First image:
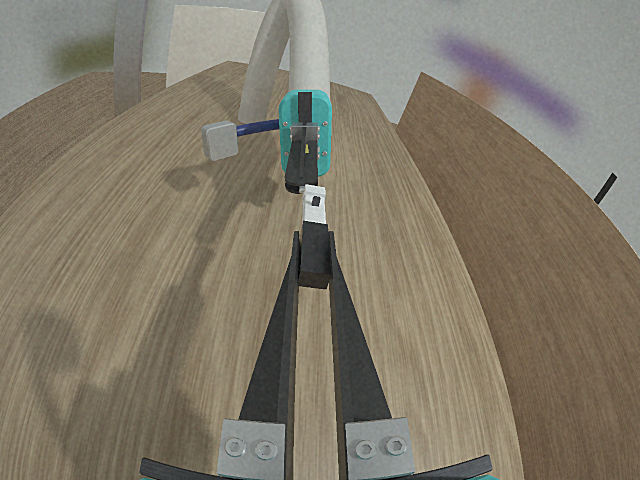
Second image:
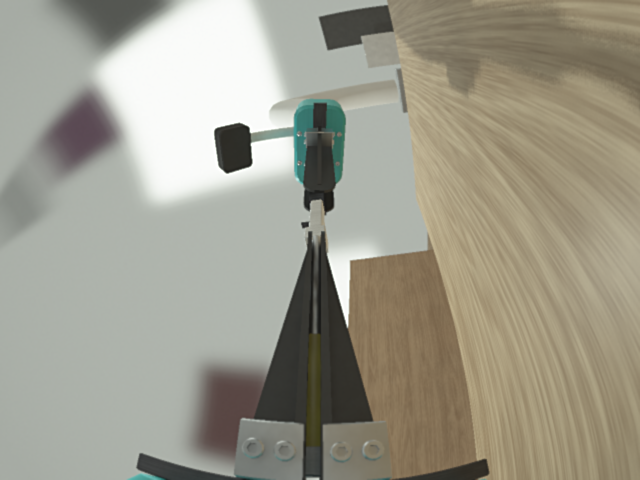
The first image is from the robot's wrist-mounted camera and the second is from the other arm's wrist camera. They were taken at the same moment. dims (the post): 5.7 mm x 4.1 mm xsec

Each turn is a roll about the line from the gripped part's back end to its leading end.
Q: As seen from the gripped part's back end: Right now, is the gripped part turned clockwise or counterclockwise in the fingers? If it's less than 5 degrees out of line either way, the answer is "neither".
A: Clockwise

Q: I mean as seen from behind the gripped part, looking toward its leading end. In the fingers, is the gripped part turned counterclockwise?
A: No
